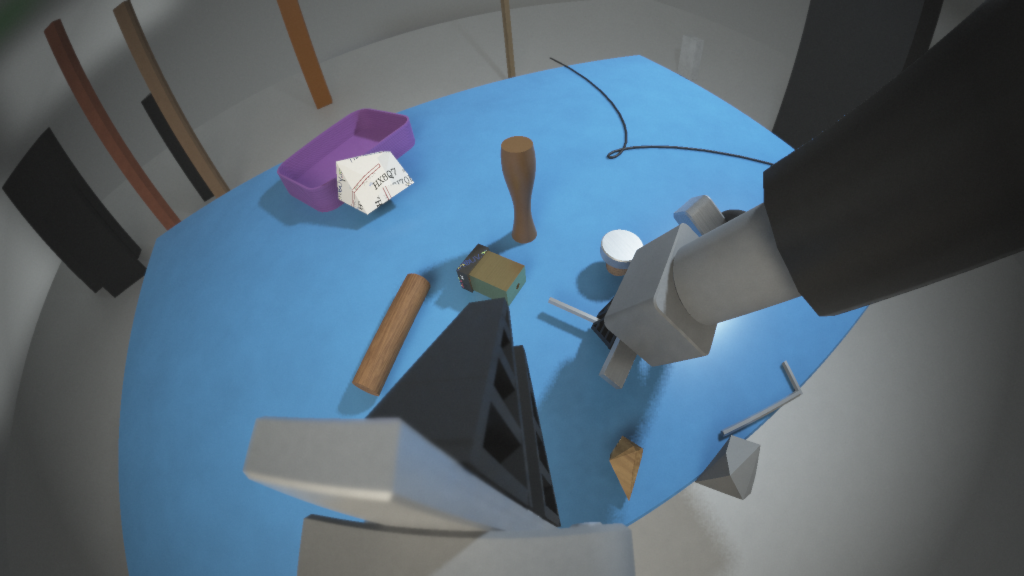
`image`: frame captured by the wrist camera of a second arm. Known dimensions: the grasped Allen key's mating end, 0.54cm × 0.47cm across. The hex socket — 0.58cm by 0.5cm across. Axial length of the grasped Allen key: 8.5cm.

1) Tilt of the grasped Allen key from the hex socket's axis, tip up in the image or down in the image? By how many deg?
1 deg up

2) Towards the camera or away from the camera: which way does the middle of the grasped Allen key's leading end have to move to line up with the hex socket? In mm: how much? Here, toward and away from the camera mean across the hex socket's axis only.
Unclear from this view: somewhere between 4.0 mm towards and 6.0 mm away. A closer look or another angle would help.
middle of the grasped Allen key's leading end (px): (549, 299)

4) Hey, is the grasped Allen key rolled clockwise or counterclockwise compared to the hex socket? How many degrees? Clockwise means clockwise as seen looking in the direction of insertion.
Hard to tell from this view: somewhere between 7 deg clockwise and 59 deg counterclockwise. I'd look again from closer, or from another side.
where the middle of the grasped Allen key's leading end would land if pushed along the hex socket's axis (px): (518, 286)
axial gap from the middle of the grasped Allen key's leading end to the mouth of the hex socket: 27.9 mm
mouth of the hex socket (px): (518, 286)
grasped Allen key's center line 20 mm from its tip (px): (572, 310)
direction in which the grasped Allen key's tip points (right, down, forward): [-0.85, -0.39, 0.36]
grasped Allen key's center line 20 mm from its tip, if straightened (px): (572, 310)
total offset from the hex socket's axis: 0.0 mm
